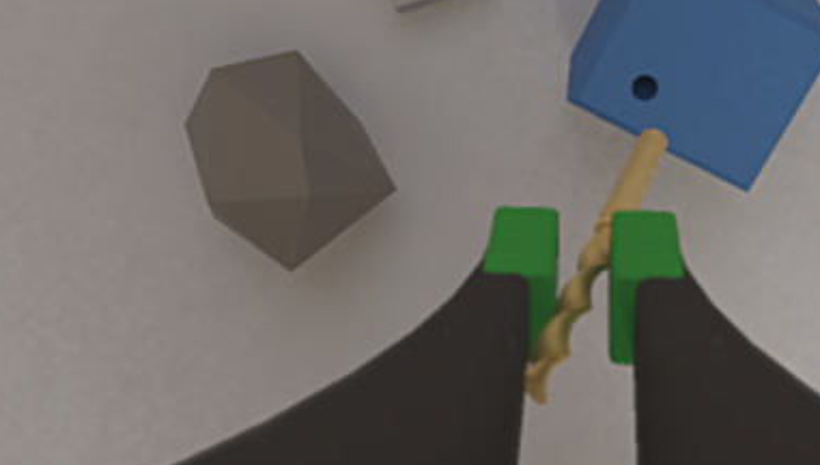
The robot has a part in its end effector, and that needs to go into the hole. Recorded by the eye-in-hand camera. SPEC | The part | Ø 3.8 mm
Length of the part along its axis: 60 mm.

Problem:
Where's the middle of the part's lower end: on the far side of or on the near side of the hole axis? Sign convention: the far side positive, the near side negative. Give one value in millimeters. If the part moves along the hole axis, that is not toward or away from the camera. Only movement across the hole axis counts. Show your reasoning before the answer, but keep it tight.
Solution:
Leading end at (653, 141), hole at (644, 88)
Gap along the axis ≈ 32.5 mm
Pushed straight in, it lands at (645, 77)
Its miss has a component of 10.7 px to the near side
Scale that way ≈ 6.42 px/mm
Offset = 10.7 / 6.42 = 1.7 mm
=> -1.7

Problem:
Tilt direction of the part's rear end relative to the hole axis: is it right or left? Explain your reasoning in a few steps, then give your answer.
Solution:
Leading end at (653, 141)
50 mm back along its center line: (559, 337)
If it were straight, that would be at (671, 296)
The difference has a component of 117.2 px left
At about 10.2 px/mm, that's 117.2 / 10.2 = 11.5 mm
Its rear end leans asin(11.5 / 50) = 13° that way, so its leading end points right
=> Left

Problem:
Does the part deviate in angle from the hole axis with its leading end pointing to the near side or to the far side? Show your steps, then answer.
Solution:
Leading end at (653, 141)
50 mm back along its center line: (559, 337)
If it were straight, that would be at (671, 296)
The difference has a component of 34.2 px to the far side
At about 9.27 px/mm, that's 34.2 / 9.27 = 3.7 mm
Its rear end leans asin(3.7 / 50) = 4° that way, so its leading end points to the near side
=> Near side

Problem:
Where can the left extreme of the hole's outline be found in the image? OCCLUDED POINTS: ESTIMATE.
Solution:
(631, 89)

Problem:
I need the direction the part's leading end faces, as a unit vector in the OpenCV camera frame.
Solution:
[0.25, -0.49, 0.84]

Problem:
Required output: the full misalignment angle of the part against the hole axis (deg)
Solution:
14
